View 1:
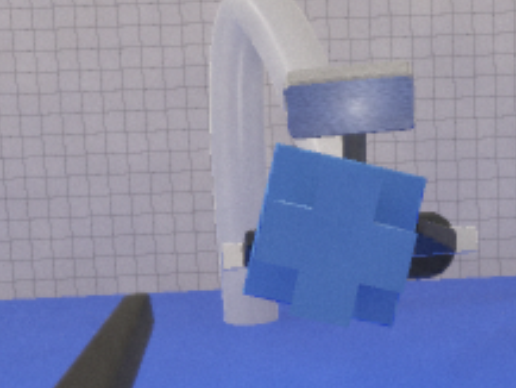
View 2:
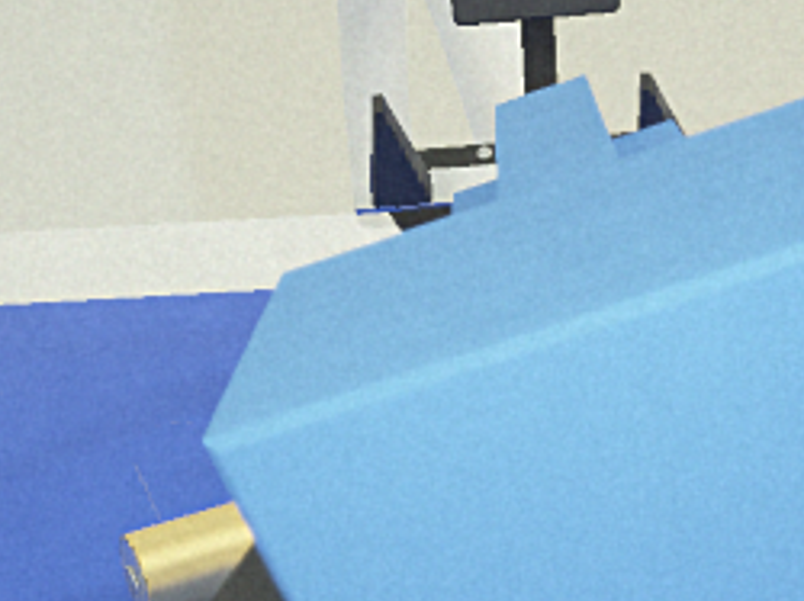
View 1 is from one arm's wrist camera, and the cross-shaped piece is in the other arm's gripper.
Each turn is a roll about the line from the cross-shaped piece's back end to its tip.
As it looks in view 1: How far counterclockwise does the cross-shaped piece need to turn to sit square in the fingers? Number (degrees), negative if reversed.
17
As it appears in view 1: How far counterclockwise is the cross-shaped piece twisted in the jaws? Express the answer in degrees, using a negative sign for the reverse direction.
-17
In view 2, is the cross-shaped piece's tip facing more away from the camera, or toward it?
away
